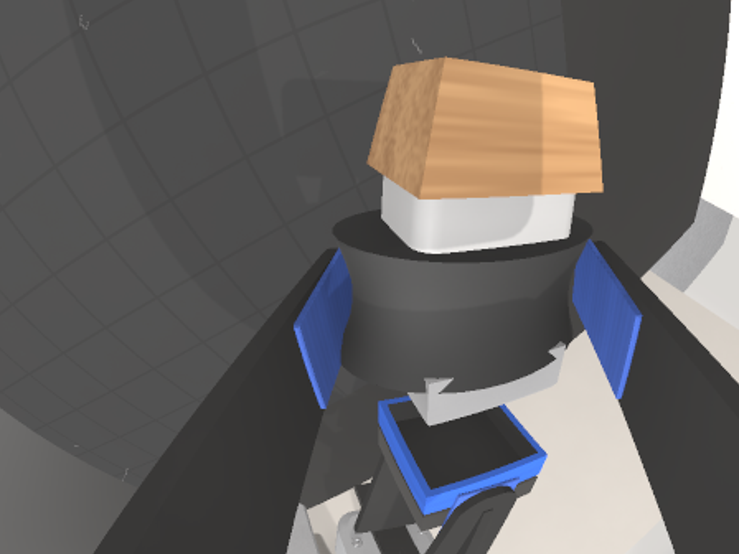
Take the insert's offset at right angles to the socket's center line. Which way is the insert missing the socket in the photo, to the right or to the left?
It's missing it to the left.
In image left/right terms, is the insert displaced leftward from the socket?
Yes
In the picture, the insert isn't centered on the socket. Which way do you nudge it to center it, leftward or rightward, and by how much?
Rightward, 2.7 mm
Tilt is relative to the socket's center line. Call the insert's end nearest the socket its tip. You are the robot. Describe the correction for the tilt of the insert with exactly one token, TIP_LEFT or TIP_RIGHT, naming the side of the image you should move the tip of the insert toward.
TIP_LEFT
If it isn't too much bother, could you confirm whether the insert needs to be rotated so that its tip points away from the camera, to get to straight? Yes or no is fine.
Yes
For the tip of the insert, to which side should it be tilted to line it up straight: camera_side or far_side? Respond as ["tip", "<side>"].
["tip", "far_side"]
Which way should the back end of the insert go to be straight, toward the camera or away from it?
Toward the camera, by 4°.
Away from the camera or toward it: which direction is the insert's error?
Toward the camera.
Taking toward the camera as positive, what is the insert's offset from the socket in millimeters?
4.3 mm
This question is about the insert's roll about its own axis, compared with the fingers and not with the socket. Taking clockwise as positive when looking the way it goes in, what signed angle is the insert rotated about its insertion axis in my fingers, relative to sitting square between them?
-27°
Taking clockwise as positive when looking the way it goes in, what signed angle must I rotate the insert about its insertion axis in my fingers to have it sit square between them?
27°
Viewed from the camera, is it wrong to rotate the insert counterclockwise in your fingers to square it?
Yes
